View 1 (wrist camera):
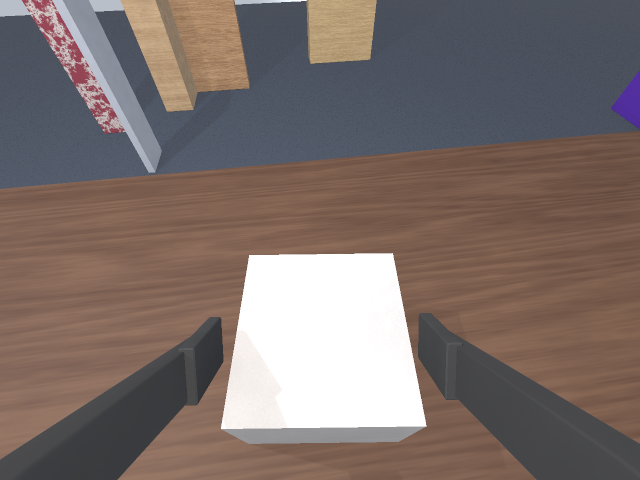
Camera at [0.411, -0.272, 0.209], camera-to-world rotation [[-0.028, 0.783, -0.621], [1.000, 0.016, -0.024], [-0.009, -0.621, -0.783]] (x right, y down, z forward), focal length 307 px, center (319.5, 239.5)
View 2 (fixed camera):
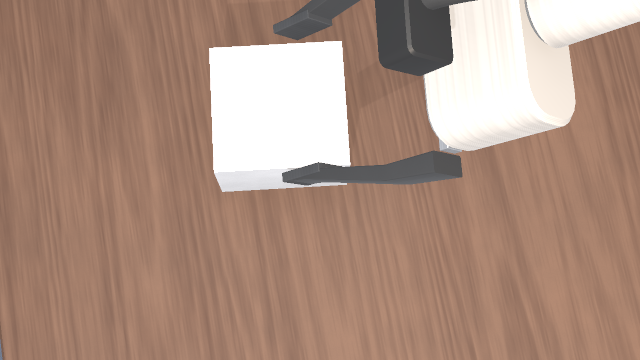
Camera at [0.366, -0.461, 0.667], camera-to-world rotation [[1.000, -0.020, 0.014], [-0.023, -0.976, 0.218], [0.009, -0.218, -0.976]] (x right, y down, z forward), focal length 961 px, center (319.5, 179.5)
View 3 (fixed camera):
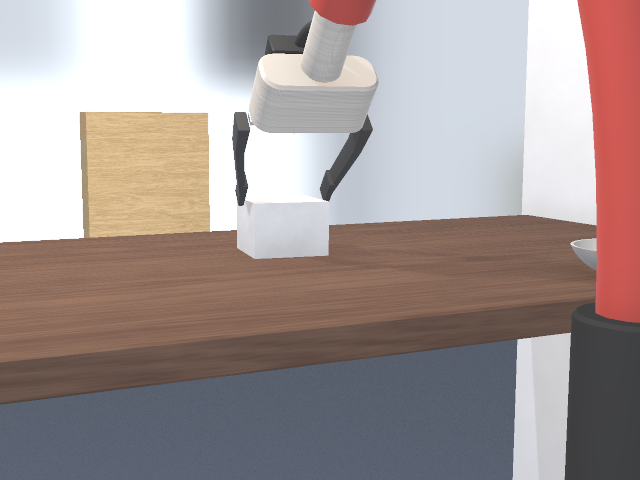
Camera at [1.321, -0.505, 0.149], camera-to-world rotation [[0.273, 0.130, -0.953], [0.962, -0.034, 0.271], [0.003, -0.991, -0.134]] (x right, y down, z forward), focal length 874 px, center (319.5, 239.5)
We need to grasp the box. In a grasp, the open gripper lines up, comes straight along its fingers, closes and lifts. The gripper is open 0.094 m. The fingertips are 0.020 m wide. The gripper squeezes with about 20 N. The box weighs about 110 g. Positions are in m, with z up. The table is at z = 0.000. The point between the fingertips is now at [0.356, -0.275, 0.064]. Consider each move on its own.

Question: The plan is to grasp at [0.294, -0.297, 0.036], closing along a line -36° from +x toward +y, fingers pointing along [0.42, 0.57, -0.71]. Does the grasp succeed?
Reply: No.

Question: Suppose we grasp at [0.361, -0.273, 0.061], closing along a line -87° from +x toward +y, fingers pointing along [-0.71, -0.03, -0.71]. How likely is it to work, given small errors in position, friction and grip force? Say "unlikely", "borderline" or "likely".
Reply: likely

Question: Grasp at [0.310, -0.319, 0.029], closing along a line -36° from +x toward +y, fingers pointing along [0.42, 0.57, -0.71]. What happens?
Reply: It slips out as the fingers close.

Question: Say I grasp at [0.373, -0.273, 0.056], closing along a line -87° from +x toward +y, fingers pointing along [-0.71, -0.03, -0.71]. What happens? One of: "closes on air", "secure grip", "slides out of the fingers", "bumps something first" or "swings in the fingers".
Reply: secure grip

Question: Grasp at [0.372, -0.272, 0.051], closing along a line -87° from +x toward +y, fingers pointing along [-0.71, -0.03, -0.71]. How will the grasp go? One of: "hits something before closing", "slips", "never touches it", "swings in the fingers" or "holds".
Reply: holds

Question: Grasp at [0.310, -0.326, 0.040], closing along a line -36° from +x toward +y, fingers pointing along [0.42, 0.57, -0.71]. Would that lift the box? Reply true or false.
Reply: false
